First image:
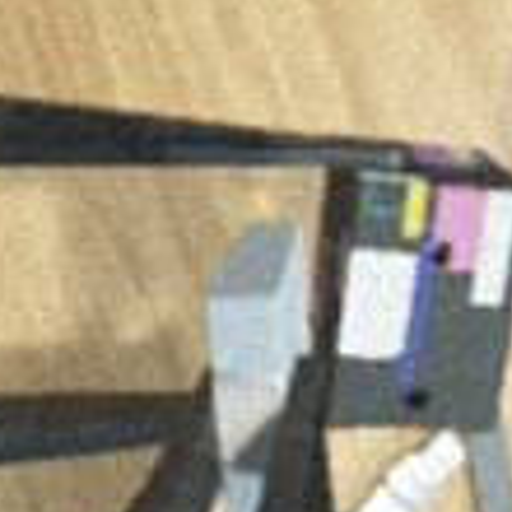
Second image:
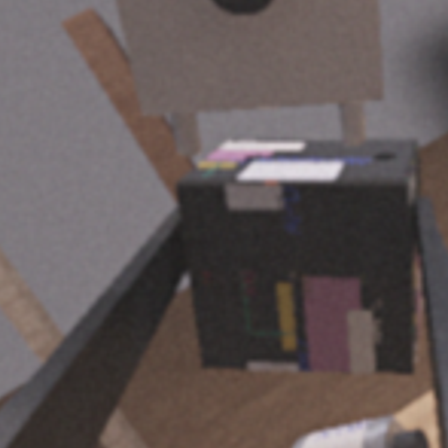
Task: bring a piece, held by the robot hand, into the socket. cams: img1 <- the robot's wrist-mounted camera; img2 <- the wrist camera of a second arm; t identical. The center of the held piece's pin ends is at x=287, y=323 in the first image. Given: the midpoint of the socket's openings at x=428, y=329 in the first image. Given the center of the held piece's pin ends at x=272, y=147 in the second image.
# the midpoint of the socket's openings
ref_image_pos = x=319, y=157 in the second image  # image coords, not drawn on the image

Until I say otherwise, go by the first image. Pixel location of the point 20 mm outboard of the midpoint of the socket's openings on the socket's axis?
x=448, y=366
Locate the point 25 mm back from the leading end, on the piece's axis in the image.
x=273, y=374
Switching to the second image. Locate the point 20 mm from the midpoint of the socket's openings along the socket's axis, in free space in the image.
x=313, y=75
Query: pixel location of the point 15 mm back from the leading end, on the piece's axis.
x=263, y=75
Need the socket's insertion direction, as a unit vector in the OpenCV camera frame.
[0.03, 0.94, 0.34]
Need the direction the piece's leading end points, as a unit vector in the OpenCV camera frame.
[0.04, 0.87, 0.49]
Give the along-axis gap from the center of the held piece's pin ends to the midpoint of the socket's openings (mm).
10.4
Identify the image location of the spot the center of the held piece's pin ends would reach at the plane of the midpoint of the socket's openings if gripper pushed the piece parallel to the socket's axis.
x=277, y=196
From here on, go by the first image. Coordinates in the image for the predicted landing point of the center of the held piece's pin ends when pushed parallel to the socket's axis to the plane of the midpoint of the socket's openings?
x=283, y=305
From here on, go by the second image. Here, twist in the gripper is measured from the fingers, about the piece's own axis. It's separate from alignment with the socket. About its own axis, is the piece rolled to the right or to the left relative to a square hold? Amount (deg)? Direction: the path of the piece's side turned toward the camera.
0 deg
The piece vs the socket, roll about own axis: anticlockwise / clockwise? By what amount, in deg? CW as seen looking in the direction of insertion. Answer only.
10 deg anticlockwise
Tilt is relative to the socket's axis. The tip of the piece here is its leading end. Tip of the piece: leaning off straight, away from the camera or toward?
Away
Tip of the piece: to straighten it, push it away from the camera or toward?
Toward
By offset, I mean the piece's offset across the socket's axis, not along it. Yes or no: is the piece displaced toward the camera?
Yes
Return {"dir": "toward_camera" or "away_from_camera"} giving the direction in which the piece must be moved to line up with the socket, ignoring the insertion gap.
{"dir": "away_from_camera"}
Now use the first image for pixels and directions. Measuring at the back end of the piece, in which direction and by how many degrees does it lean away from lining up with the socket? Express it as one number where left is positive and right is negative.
+9°
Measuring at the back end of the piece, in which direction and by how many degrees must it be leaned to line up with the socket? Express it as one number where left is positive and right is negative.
-9°
